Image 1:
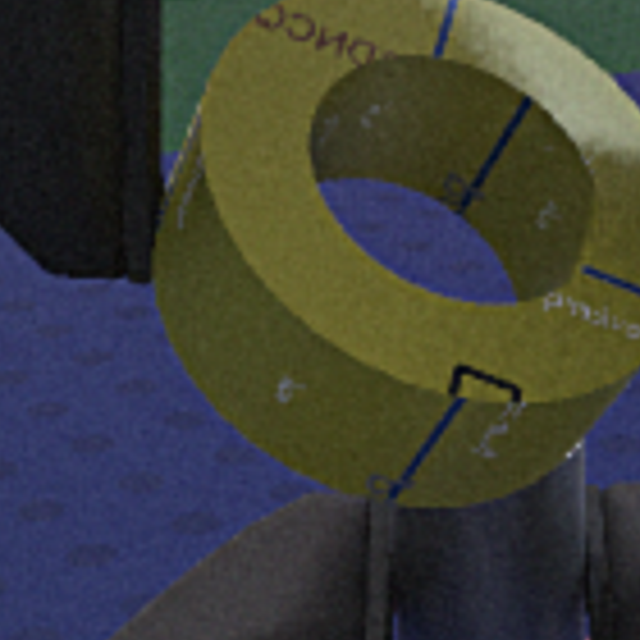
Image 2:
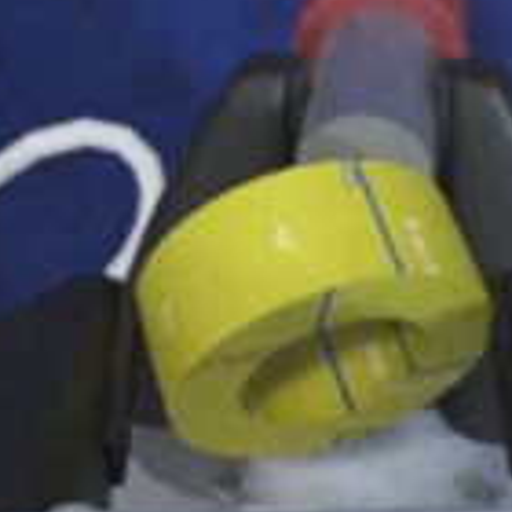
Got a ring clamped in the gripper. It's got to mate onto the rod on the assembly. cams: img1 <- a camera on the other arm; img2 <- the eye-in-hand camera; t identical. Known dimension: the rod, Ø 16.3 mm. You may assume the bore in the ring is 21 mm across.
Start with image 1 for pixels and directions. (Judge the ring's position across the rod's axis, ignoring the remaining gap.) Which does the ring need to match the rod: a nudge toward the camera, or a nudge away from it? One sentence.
It needs a nudge away from the camera.

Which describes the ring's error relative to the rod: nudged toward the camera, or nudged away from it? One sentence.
It's nudged toward the camera.

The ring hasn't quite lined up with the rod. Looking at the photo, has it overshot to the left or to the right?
It has overshot to the left.

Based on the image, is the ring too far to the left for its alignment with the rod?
Yes

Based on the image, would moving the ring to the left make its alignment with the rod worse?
Yes

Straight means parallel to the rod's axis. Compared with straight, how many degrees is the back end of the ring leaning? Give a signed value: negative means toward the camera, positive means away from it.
-24°

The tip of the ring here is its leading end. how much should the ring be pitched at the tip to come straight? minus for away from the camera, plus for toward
+24°

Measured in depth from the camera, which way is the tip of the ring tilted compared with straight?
Away from the camera

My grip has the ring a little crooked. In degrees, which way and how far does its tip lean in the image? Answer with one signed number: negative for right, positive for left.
22°

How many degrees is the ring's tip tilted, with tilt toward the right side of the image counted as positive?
-22°

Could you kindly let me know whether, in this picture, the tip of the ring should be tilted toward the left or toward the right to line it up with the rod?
The tip should be tilted toward the right.
